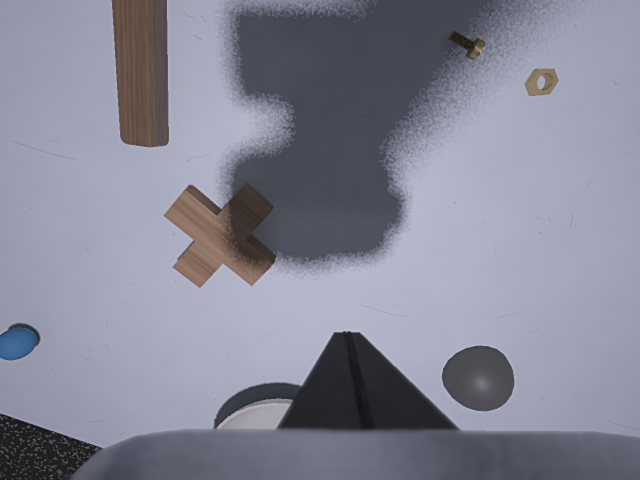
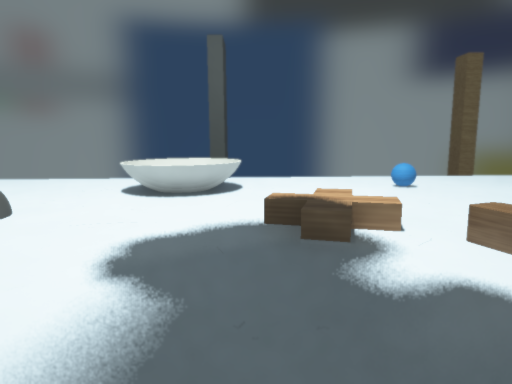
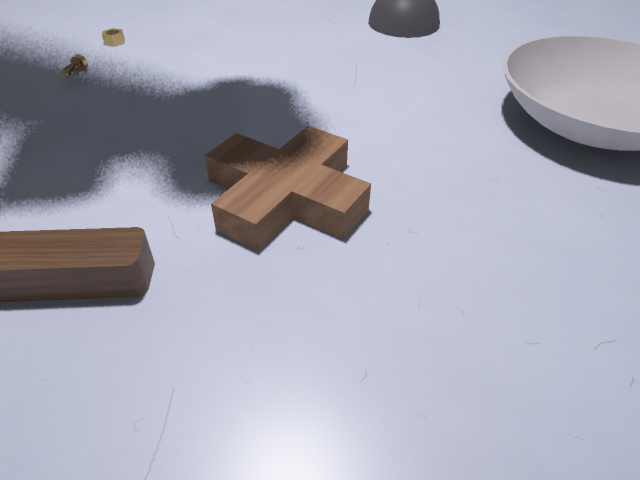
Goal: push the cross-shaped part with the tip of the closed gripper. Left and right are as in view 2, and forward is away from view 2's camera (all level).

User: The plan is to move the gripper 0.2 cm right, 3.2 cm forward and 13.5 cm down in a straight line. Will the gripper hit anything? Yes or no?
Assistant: No
